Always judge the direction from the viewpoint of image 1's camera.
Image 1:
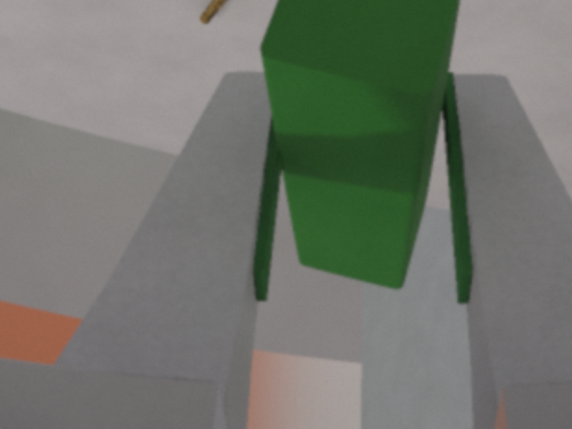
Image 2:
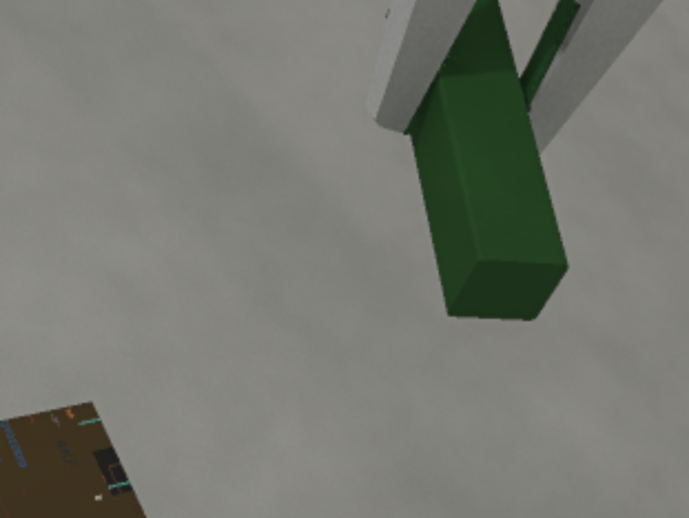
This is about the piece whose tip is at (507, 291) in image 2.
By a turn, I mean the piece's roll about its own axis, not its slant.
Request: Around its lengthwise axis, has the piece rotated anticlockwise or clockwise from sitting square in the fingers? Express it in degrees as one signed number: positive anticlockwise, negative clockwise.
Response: -14

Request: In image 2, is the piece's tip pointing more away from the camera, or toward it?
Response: toward

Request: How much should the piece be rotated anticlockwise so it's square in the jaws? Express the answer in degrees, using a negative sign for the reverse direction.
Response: 14
